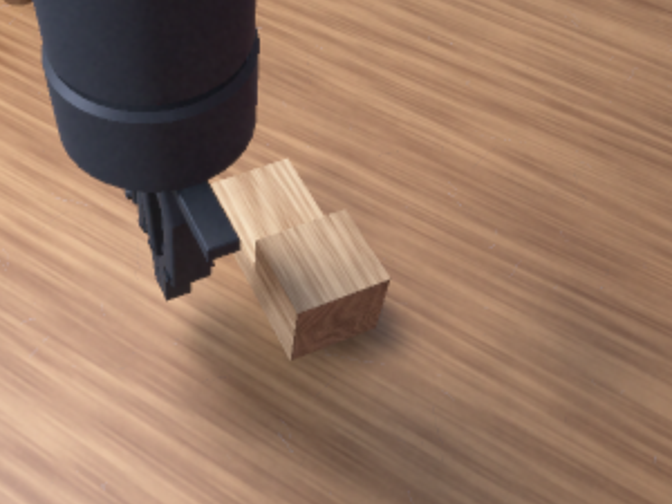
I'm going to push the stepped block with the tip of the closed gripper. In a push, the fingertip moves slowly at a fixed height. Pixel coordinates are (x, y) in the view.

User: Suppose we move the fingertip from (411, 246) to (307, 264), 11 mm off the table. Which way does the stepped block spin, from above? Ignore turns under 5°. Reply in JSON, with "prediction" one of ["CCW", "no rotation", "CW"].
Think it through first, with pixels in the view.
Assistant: In the view, it goes mostly left.
The center of mass is at (299, 261). Projected to the push's height, it's at (298, 265).
The push's line passes through the center of mass.
Pushing left, through the center of mass, slides it with almost no turn.
Answer: {"prediction": "no rotation"}
